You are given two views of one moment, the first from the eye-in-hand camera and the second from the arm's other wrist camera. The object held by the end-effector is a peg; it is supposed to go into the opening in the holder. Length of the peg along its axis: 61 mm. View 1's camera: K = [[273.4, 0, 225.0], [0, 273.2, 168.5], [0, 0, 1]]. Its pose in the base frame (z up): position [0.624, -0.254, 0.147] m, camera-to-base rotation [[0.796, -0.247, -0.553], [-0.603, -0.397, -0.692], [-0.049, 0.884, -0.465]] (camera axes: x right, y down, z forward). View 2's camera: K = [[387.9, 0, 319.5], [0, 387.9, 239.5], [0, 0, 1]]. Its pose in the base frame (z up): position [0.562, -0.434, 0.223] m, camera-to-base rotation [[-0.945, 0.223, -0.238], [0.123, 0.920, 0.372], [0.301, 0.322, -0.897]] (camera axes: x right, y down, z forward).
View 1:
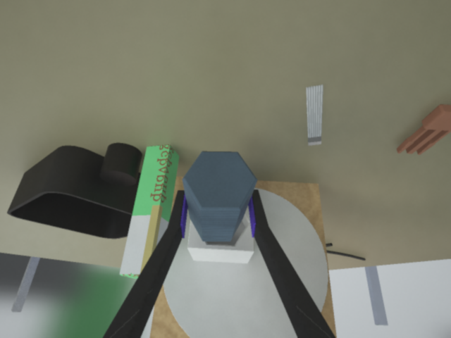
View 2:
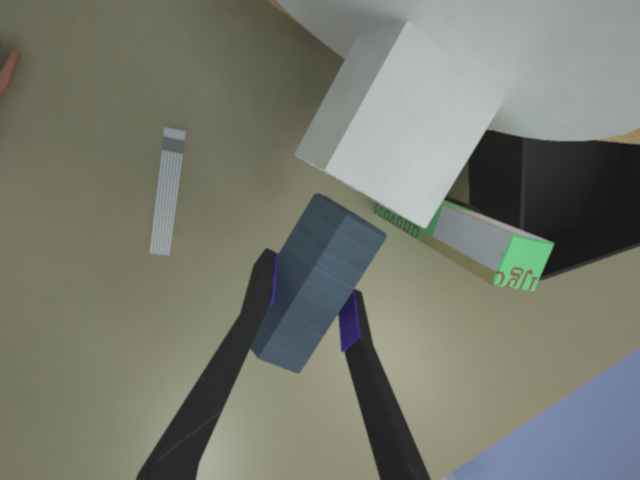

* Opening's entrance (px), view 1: [222, 221]
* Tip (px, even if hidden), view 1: [216, 218]
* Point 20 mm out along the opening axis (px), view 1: [222, 211]
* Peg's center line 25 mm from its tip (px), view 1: [217, 205]
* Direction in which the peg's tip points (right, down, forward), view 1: [-0.06, 0.46, 0.89]
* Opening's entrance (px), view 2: [355, 189]
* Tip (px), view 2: [353, 214]
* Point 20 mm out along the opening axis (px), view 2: [329, 236]
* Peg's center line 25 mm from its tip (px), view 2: [319, 269]
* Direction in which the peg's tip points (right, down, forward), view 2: [0.52, -0.84, -0.13]
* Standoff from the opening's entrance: 8 mm
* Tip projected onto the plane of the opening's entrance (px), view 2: [364, 194]
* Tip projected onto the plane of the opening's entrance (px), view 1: [216, 222]
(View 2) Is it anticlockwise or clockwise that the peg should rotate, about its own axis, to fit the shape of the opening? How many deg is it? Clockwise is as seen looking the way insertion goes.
3.8 deg clockwise
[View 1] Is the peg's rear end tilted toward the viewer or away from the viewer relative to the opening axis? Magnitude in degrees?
0.2 deg toward
